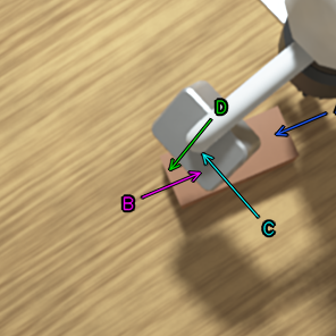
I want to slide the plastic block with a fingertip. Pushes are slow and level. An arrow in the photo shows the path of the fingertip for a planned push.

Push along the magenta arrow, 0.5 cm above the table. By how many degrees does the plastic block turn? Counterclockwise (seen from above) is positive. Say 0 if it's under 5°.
0
